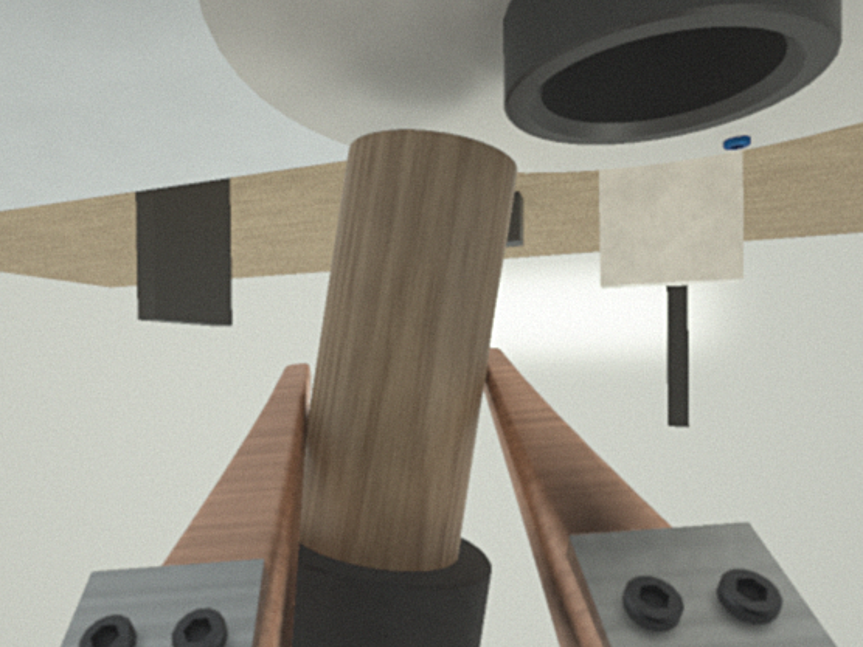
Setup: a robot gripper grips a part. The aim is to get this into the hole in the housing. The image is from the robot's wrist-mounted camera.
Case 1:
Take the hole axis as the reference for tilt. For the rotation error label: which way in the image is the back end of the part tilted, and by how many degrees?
Left, 9°

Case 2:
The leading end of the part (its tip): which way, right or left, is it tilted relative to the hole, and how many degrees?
Right, 9°

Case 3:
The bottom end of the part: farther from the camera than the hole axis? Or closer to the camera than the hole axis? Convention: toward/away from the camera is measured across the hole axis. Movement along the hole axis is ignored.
Farther

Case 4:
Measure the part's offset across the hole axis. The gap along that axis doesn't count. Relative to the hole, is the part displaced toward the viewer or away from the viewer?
Away from the viewer

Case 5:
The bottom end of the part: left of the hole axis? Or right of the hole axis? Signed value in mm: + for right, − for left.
-28.6

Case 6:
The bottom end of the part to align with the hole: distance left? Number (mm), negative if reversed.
-28.6
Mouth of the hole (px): (654,93)
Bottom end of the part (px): (431,163)
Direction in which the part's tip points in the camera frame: [0.15, -0.99, -0.01]
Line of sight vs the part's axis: 71°
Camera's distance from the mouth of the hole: 8.7 cm
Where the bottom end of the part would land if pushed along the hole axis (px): (431,148)
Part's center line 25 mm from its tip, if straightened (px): (433,331)
